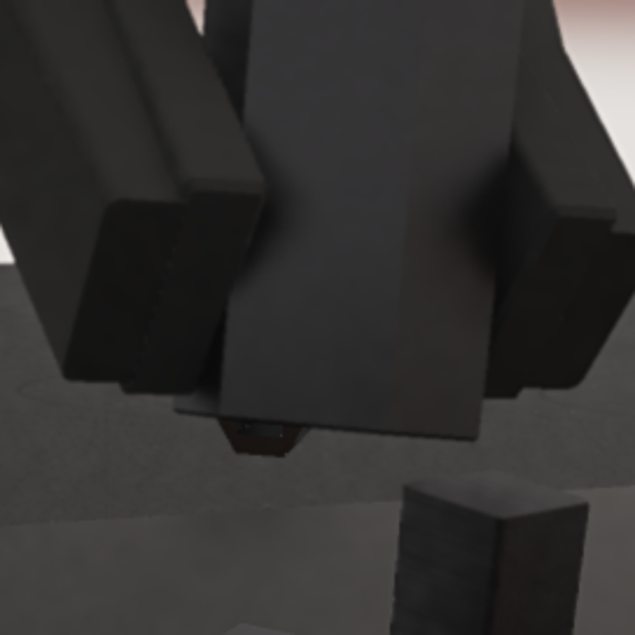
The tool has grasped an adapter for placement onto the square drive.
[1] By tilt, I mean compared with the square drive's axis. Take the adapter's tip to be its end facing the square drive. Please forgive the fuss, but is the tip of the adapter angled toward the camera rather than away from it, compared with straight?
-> Yes
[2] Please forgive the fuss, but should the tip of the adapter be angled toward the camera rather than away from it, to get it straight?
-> No
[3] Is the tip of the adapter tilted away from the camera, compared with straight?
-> No
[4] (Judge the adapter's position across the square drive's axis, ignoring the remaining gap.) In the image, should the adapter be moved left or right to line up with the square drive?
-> Right
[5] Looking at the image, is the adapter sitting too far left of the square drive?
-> Yes
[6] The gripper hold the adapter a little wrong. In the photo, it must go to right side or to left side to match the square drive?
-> Right side
